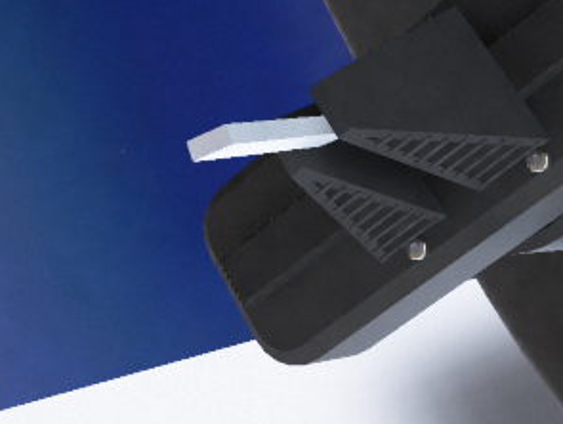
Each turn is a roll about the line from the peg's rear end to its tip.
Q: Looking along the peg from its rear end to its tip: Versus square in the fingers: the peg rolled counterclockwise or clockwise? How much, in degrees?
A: 16° counterclockwise

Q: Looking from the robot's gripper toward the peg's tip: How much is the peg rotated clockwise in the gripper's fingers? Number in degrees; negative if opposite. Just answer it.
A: -16

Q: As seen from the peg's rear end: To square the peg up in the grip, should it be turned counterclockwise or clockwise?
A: Clockwise

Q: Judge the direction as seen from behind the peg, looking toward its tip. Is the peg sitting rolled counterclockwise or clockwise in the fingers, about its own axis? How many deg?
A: 16° counterclockwise
